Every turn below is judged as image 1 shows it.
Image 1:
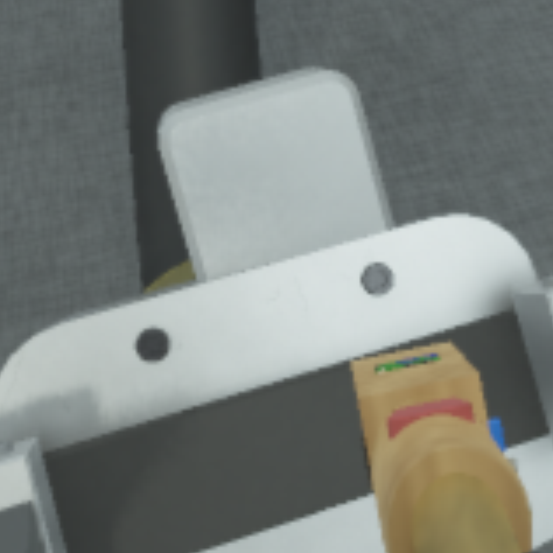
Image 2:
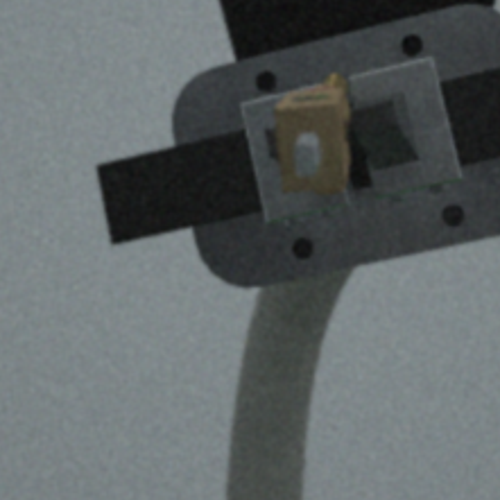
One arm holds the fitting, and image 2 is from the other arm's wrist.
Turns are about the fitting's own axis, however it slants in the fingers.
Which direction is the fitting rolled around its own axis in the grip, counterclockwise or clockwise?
Counterclockwise
